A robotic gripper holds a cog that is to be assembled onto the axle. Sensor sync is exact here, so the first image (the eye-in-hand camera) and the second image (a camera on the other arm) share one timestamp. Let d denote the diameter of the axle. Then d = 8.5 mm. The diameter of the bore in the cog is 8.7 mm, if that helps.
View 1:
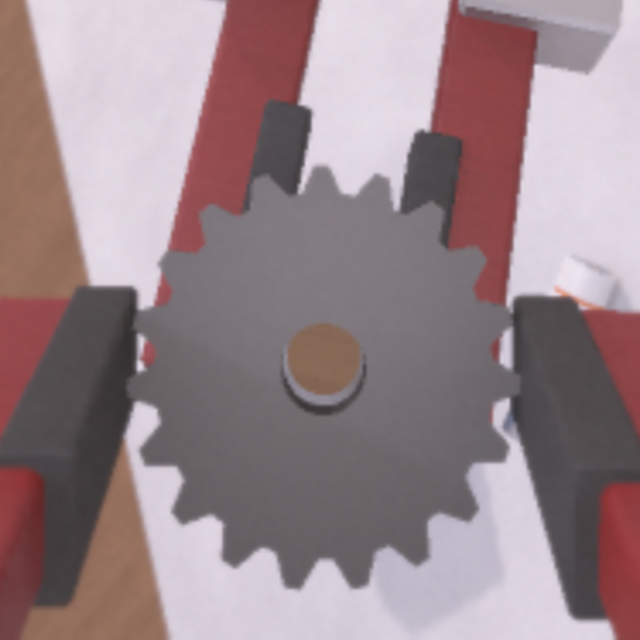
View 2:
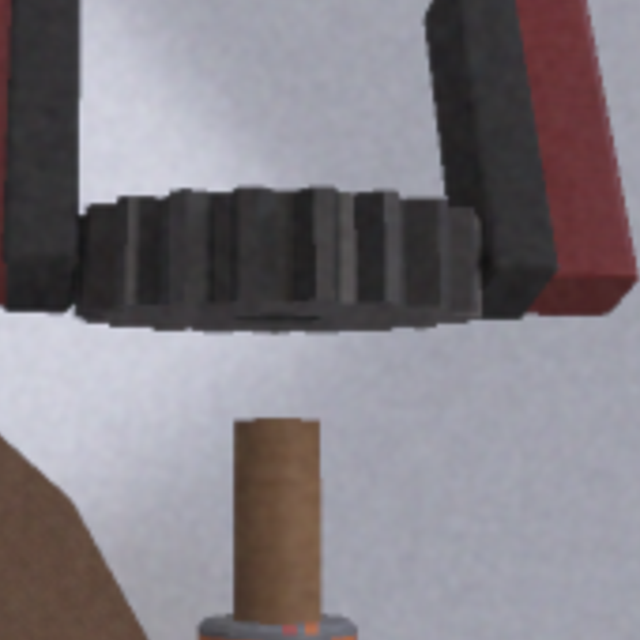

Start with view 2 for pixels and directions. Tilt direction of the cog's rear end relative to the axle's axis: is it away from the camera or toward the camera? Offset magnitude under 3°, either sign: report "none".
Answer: none
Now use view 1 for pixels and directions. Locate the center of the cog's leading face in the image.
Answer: (323, 361)
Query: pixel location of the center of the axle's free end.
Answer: (323, 355)
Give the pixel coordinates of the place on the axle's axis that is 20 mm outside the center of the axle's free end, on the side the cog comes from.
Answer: (323, 369)
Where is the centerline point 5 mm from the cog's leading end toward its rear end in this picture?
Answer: (323, 365)
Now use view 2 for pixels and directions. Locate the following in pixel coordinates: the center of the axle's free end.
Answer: (277, 419)
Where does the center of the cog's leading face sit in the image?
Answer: (277, 318)
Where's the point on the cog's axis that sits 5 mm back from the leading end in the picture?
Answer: (277, 268)
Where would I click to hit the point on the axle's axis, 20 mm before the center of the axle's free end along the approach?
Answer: (277, 217)
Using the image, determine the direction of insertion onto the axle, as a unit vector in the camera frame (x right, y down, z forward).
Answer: [0.00, 0.98, -0.21]
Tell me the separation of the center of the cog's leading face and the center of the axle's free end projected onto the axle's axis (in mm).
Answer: 9.8 mm
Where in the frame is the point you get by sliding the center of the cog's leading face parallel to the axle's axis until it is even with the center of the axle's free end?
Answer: (277, 419)
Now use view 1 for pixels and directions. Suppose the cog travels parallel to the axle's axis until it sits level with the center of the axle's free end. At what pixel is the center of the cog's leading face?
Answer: (323, 355)
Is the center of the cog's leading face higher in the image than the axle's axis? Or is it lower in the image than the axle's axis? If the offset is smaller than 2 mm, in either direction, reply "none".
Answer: none
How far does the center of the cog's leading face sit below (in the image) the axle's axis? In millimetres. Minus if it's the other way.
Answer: 0.0
